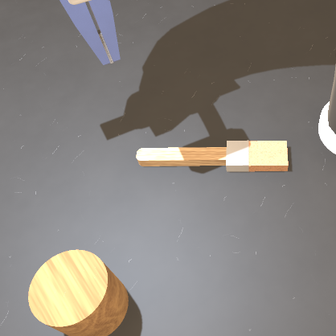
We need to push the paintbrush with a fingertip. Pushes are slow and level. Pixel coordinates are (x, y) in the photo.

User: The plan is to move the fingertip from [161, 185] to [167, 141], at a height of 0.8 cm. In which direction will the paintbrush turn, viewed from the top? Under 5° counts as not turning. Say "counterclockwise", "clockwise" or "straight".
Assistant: clockwise
